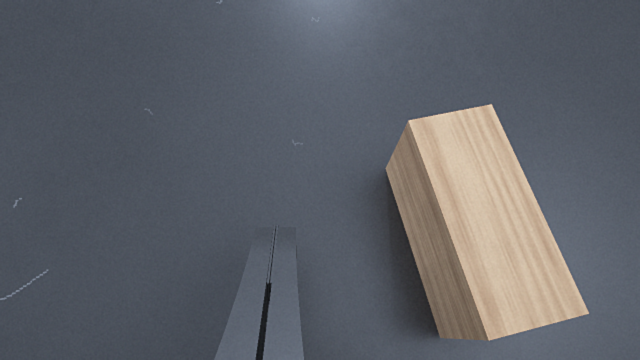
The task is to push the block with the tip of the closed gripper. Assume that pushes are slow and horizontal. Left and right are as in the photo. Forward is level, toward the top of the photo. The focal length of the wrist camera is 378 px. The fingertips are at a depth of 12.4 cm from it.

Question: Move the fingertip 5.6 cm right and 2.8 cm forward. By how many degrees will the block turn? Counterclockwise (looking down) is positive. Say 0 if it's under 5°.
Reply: -13
